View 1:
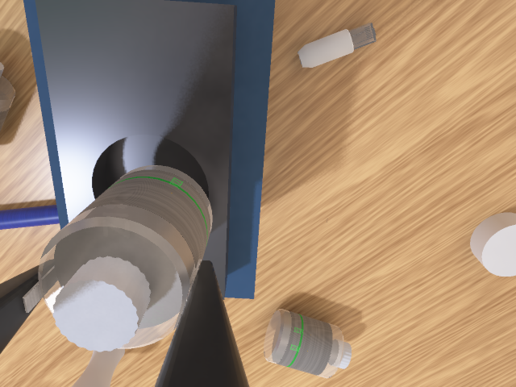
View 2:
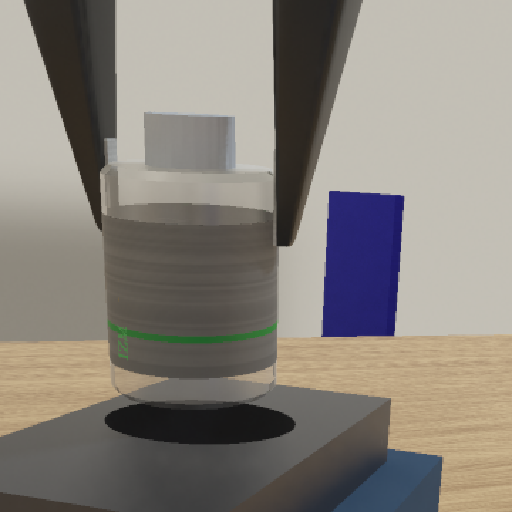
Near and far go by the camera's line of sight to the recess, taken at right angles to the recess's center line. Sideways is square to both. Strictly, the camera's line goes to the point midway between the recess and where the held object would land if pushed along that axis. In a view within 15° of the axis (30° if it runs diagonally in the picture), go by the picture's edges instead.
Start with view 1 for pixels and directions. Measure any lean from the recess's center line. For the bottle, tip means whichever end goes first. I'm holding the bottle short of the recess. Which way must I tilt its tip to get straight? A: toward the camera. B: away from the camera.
A
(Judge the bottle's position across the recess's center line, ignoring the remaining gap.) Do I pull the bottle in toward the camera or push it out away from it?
Pull it in toward the camera, 3.9 mm.
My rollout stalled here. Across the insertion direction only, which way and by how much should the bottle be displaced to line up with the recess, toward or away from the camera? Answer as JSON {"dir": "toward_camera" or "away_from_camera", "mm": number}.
{"dir": "toward_camera", "mm": 3.9}
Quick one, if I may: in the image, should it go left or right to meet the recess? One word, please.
left
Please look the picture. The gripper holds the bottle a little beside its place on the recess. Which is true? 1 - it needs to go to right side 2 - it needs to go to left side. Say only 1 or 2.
2
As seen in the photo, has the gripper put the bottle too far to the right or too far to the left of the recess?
It has put it too far to the right.
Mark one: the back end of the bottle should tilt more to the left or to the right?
right
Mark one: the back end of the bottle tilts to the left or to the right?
left
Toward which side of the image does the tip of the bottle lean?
Right
